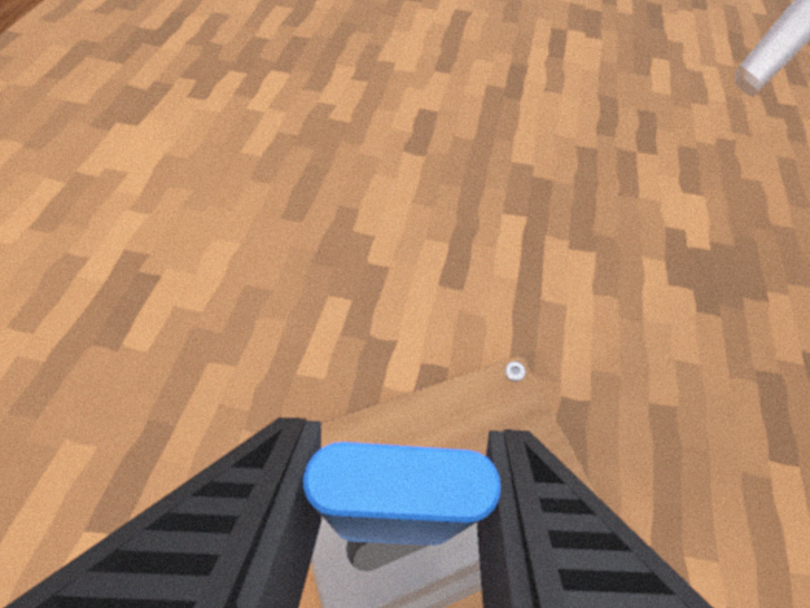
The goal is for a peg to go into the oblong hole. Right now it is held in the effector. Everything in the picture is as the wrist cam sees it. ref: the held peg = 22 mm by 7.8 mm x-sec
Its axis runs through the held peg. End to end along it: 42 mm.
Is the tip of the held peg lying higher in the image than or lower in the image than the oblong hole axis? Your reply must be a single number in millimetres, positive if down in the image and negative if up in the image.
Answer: -0.7
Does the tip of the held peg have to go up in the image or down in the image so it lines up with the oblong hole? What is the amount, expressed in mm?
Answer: down, 0.7 mm
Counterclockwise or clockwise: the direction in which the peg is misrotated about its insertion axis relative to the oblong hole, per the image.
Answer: clockwise
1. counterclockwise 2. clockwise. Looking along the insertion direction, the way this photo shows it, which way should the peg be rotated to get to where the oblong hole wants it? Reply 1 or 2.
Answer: 1
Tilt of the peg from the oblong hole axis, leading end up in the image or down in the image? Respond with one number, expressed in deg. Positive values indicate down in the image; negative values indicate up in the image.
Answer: -6
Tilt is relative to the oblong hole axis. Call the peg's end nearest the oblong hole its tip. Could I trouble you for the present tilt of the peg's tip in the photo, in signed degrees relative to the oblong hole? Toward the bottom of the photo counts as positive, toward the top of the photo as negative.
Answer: -6°
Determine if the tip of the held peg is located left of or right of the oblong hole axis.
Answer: left
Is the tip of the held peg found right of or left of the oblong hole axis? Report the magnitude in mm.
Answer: left, 1.8 mm
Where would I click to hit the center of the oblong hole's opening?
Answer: (404, 531)
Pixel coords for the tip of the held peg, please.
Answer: (394, 519)
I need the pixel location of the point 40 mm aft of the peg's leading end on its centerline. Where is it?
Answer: (403, 483)
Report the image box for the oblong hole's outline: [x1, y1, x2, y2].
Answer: [346, 495, 460, 570]
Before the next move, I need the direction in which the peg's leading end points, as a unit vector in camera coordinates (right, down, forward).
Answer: [-0.12, 0.48, 0.87]
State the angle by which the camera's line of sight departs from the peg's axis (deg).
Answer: 6 degrees
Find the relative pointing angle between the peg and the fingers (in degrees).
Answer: 51 degrees
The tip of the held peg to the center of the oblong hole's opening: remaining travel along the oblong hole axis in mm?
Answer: Hard to tell when looking along the axis: roughly 2 to 14 mm. A side view would settle it.
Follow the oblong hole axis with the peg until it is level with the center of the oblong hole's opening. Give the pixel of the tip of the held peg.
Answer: (395, 527)
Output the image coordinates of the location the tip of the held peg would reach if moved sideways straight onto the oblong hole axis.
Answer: (404, 523)
